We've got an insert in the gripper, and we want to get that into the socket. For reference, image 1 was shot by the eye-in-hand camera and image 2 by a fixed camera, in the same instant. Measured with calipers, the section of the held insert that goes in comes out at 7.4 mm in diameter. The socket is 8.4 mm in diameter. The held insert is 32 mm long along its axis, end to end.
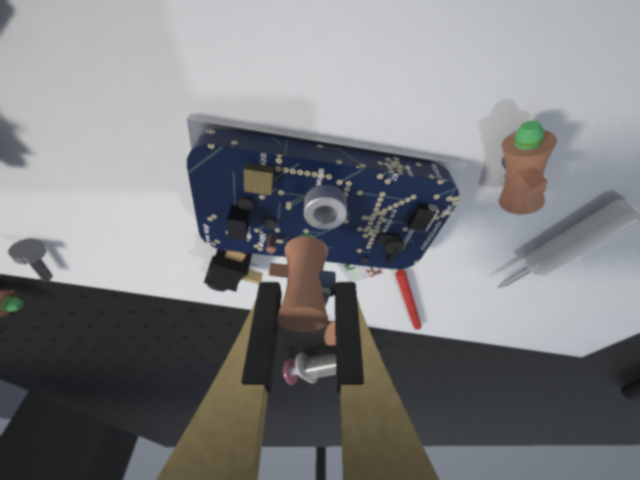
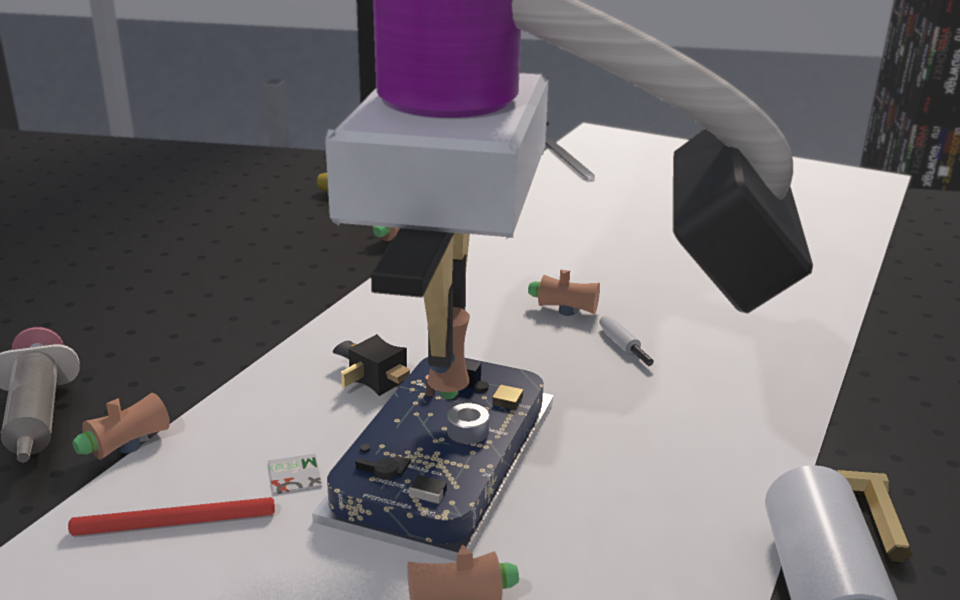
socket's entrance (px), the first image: [325, 214]
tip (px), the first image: [307, 237]
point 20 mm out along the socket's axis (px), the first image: [325, 261]
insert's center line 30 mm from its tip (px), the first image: [302, 315]
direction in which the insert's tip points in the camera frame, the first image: [0.00, -0.73, 0.69]
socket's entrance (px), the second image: [468, 414]
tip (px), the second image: [448, 395]
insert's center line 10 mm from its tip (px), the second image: [448, 371]
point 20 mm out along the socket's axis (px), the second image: [469, 365]
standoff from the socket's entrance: 2.8 mm
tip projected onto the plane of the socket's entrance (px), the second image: [448, 401]
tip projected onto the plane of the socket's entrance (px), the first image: [307, 232]
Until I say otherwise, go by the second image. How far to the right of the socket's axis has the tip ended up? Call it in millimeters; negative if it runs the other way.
-7.1
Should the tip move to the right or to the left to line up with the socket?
right
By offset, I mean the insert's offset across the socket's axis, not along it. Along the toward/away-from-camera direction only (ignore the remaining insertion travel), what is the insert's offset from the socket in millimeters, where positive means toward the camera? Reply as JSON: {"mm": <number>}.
{"mm": -7.9}
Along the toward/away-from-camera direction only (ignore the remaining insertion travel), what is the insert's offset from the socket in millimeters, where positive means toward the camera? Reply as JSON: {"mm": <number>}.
{"mm": -7.9}
